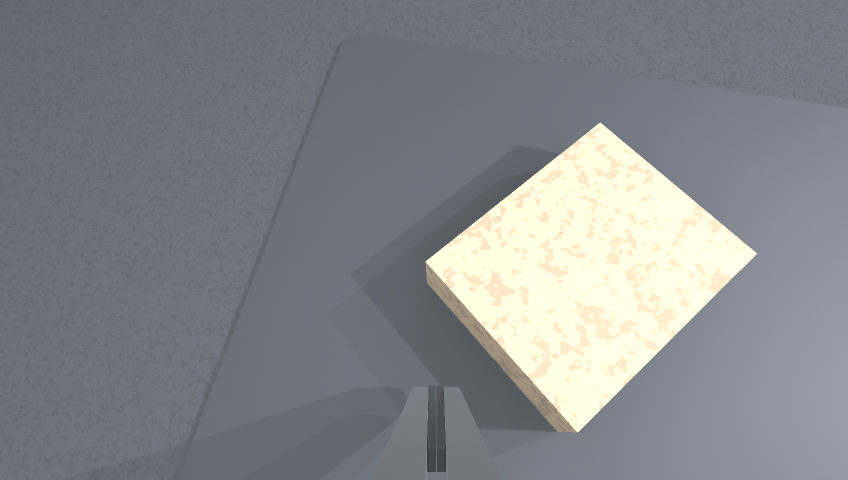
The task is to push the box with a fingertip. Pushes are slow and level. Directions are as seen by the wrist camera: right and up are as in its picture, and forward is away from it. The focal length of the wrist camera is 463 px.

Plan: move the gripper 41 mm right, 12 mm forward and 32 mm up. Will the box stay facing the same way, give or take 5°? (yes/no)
yes

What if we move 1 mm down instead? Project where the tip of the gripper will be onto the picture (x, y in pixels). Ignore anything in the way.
(436, 398)

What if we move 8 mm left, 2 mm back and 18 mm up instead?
(413, 343)
